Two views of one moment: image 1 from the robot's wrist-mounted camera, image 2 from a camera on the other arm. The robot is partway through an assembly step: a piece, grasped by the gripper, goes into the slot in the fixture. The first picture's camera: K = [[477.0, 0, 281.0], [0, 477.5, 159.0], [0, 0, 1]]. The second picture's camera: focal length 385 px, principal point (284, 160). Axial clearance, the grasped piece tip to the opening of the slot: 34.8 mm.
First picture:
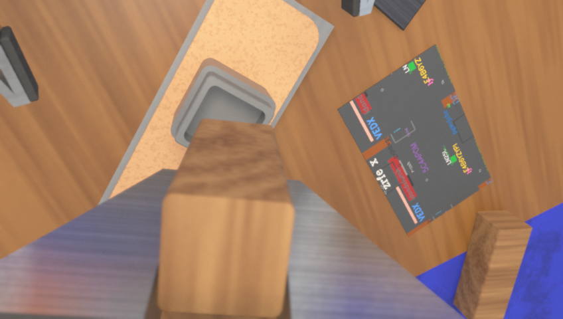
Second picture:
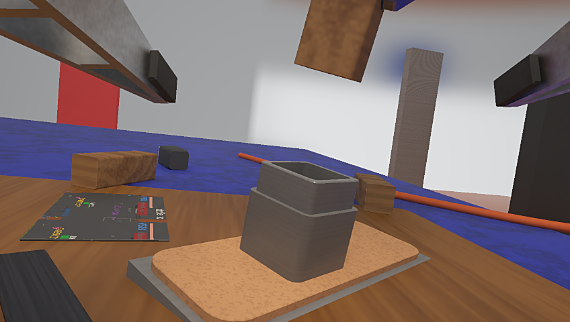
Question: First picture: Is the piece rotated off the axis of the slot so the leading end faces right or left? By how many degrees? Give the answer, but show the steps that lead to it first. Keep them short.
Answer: Leading end at (234, 157)
50 mm back along its center line: (227, 231)
If it were straight, that would be at (250, 243)
The difference has a component of 22.8 px left
At about 5.52 px/mm, that's 22.8 / 5.52 = 4.1 mm
Its tail end leans asin(4.1 / 50) = 5° that way, so its leading end points right
Final answer: 5 deg right
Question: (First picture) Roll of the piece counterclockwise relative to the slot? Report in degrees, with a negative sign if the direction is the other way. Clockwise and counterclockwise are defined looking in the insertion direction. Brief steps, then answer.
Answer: Across its leading end, its midline runs from (197, 153) to (270, 160)
Matched to the slot, that would run from (201, 139) to (265, 174)
So it's rolled about 24° counterclockwise
Final answer: 24
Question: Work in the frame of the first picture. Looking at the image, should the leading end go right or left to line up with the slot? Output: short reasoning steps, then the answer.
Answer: Leading end at (234, 157), slot at (224, 126)
Gap along the axis ≈ 34.8 mm
Pushed straight in, it lands at (228, 125)
Its miss has a component of 3.2 px right
Scale that way ≈ 2.88 px/mm
Offset = 3.2 / 2.88 = 1.1 mm
Final answer: left
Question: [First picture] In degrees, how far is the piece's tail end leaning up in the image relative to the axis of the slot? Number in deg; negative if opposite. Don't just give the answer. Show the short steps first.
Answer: Leading end at (234, 157)
50 mm back along its center line: (227, 231)
If it were straight, that would be at (250, 243)
The difference has a component of 12.5 px up in the image
At about 4.93 px/mm, that's 12.5 / 4.93 = 2.5 mm
Its tail end leans asin(2.5 / 50) = 3° that way, so its leading end points down in the image
Final answer: 3
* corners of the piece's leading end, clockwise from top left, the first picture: (199, 117), (274, 125), (266, 194), (194, 188)
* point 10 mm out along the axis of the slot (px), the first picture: (226, 133)
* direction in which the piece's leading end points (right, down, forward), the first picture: [-0.07, -0.27, 0.96]
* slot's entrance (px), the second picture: (310, 170)
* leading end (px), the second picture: (328, 73)
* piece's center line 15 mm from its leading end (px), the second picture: (341, 29)
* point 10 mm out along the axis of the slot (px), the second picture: (316, 143)
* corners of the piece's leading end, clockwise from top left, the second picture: (292, 63), (351, 79), (361, 83), (309, 68)
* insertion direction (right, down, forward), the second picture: [-0.20, 0.96, 0.17]
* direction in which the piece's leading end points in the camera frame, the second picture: [-0.27, 0.93, 0.23]
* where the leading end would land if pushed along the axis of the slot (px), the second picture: (307, 169)
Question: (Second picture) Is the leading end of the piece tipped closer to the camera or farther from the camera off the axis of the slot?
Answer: farther
